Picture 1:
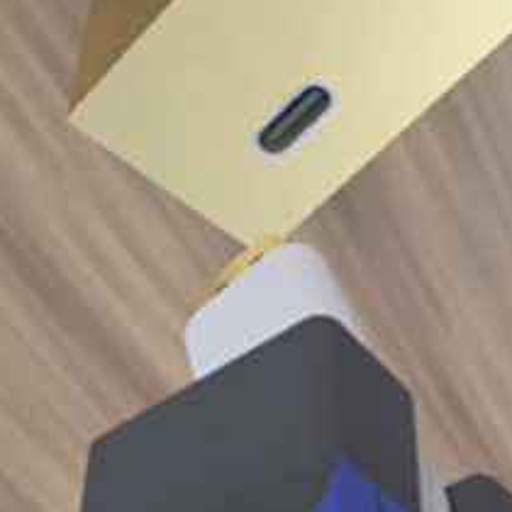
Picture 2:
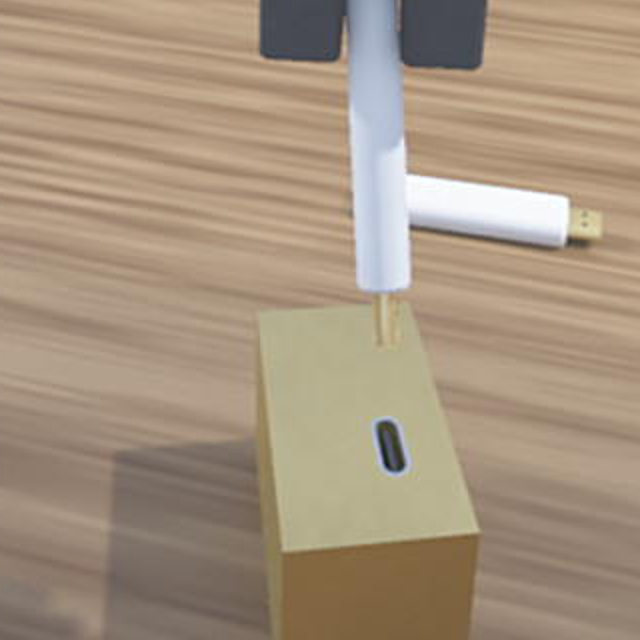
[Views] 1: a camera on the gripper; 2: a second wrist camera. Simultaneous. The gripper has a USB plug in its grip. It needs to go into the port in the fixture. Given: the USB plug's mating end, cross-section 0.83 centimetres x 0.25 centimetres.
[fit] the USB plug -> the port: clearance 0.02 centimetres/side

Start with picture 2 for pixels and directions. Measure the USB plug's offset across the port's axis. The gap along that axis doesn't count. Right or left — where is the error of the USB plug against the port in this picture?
Left
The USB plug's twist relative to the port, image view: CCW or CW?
CW
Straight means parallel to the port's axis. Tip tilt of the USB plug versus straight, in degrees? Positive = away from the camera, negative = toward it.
-18.0°
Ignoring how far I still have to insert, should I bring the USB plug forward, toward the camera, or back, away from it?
I should bring it back.
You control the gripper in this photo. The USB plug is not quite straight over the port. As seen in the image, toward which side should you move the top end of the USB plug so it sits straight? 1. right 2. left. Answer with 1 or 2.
1
